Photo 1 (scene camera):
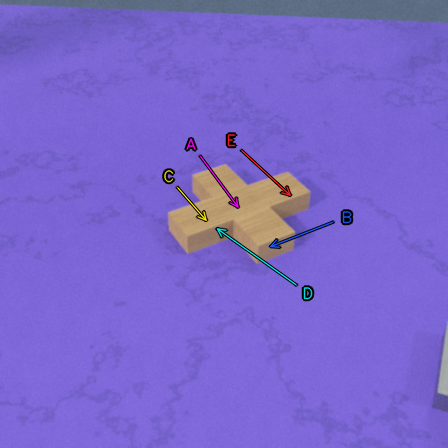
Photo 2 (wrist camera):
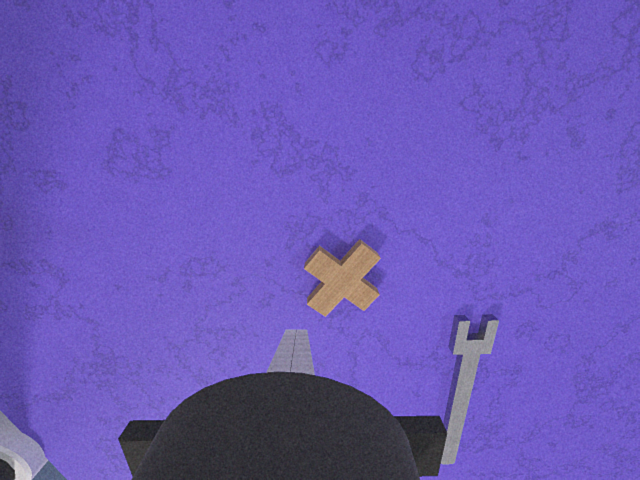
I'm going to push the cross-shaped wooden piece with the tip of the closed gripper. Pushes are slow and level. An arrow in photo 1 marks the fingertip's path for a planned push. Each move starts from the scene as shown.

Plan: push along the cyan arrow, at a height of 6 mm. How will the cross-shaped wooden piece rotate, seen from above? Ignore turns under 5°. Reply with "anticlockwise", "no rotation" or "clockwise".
clockwise

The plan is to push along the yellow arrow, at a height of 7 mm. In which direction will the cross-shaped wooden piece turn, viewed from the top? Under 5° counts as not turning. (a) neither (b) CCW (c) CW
b
